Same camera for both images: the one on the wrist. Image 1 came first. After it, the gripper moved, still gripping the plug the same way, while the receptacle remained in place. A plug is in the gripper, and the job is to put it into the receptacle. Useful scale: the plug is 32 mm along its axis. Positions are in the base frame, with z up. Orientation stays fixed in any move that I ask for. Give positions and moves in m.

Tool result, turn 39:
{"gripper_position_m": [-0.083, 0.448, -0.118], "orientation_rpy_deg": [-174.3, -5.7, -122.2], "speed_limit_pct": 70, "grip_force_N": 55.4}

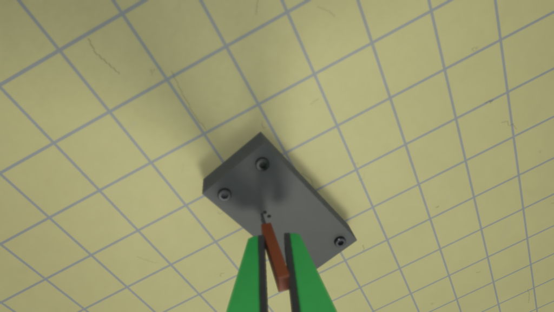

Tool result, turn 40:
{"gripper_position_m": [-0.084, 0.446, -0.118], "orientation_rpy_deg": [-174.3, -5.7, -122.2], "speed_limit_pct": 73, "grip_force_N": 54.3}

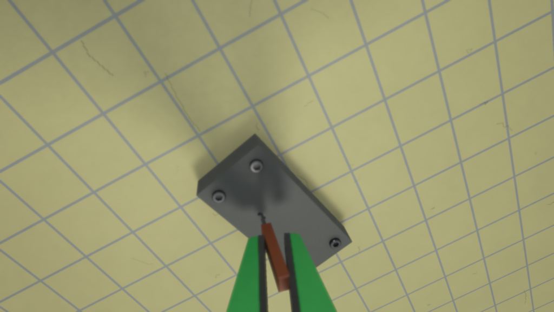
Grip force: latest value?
54.3 N

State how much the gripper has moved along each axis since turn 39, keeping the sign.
[-0.001, -0.002, 0.000]

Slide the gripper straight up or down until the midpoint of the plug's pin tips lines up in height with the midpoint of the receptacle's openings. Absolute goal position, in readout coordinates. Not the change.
[-0.084, 0.446, -0.118]

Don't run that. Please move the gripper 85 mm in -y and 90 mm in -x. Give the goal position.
[-0.174, 0.361, -0.118]
